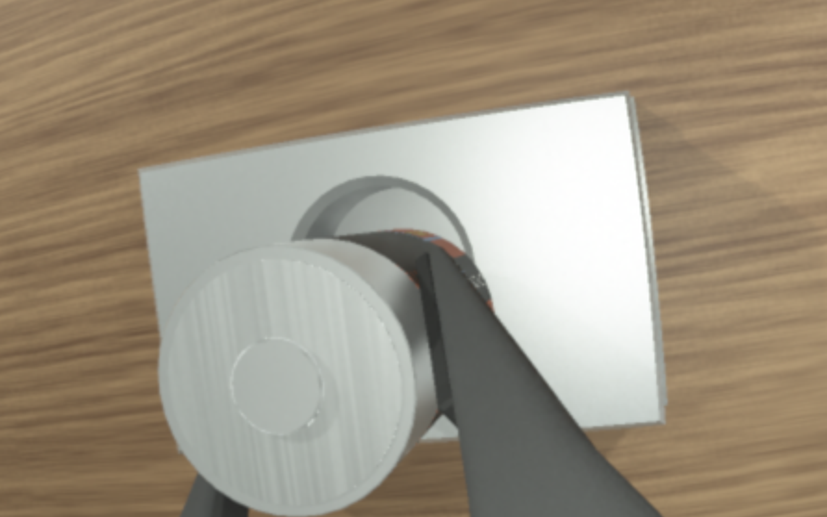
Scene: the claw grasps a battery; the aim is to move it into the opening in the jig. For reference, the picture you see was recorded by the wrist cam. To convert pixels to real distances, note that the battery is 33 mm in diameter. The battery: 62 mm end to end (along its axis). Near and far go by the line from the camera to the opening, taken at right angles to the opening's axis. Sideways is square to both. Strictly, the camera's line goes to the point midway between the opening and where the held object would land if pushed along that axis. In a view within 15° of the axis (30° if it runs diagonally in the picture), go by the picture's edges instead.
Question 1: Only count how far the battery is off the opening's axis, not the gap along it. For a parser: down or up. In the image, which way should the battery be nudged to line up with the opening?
up
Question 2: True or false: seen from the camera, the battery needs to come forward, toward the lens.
False
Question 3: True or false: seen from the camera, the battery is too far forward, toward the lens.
True
